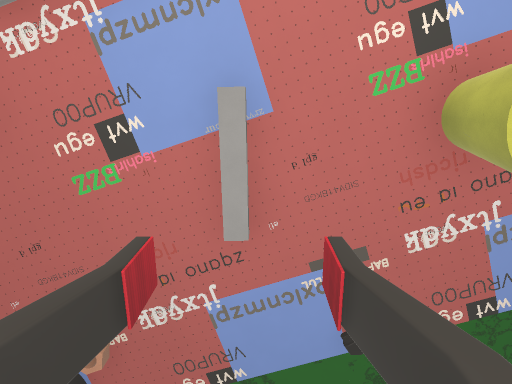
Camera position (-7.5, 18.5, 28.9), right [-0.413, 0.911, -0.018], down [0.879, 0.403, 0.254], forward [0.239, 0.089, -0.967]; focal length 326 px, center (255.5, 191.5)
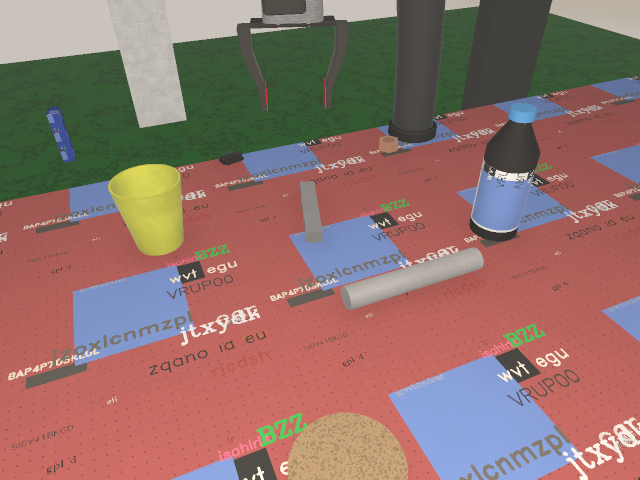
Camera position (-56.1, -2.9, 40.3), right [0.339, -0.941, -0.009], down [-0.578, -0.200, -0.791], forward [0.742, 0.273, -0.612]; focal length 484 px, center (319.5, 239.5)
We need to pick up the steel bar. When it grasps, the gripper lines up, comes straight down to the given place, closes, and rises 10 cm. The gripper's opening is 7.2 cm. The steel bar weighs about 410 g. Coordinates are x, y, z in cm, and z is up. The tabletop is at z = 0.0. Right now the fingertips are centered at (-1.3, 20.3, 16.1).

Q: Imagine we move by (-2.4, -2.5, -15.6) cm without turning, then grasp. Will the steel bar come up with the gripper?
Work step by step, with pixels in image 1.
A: Open fingertips: (194, 145) and (277, 144)
Their height above the table: 0.5 cm
Way in: clear.
The fingers overlap it by 1.2 cm from their tips.
Width at the pads: 2.1 cm
Once gripped, the pads press on it head-on.
Weight: about 410 g
Center of mass: (234, 166), 1.8 cm horizontally from the middle of where it's gripped
The pads can hold that.
Answer: Yes

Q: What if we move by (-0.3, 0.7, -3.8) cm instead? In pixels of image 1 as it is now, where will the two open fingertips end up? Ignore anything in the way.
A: (191, 229) and (324, 229)

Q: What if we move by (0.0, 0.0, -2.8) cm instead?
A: (172, 235) and (313, 236)
